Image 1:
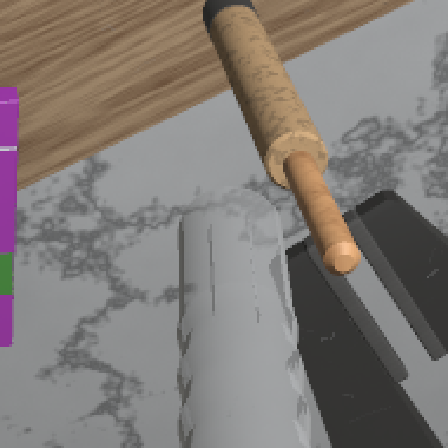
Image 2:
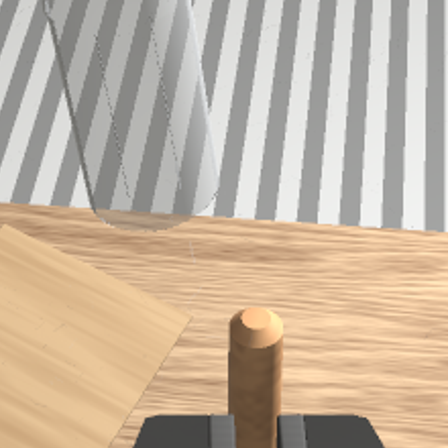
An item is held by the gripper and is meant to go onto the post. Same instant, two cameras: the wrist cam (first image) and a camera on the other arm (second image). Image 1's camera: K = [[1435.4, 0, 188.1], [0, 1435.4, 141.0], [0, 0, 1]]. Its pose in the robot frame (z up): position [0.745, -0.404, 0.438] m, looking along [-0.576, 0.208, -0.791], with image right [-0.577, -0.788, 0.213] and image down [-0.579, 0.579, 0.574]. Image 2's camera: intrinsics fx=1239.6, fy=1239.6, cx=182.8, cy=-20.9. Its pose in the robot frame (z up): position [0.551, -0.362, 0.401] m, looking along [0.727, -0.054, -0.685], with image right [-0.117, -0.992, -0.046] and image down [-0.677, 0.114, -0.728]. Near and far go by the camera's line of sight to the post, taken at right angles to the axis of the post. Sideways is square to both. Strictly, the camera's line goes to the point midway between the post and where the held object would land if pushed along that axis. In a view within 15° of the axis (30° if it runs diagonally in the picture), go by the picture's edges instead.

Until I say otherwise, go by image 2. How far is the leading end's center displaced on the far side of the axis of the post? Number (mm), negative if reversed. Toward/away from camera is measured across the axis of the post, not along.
14.7
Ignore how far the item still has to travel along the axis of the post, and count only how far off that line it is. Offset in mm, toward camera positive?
-14.7 mm
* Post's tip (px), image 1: (343, 263)
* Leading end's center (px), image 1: (230, 230)
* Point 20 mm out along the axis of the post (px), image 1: (380, 340)
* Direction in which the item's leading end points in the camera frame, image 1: [-0.01, -0.45, 0.89]
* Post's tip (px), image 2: (256, 318)
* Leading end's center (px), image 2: (154, 189)
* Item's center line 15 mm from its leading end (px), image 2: (130, 66)
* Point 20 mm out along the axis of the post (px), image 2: (259, 144)
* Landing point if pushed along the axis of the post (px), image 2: (155, 213)
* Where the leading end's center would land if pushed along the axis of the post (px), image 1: (226, 219)
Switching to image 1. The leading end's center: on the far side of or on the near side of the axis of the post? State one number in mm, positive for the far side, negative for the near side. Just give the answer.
-12.6
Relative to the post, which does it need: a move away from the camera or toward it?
away
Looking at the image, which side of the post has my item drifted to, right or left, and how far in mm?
Left, 12.3 mm
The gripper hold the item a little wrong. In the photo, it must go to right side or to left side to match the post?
Right side
